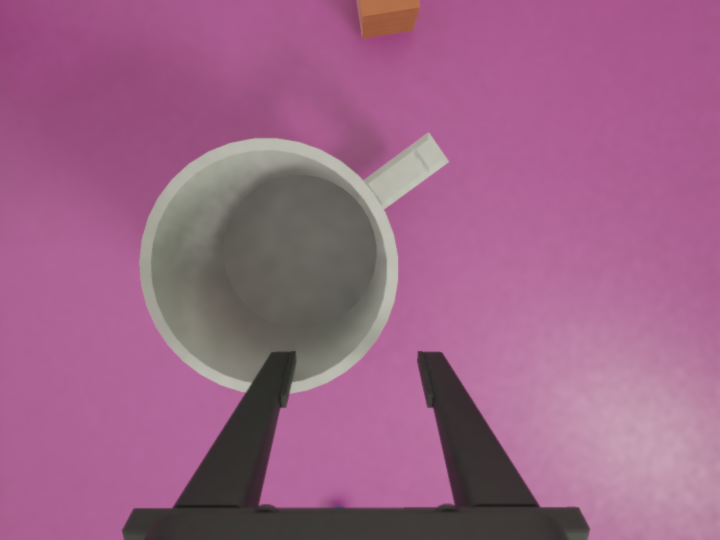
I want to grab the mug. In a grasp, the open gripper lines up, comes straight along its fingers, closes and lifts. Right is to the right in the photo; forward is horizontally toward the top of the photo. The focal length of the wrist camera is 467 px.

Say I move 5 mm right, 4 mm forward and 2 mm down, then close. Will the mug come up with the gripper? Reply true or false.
true
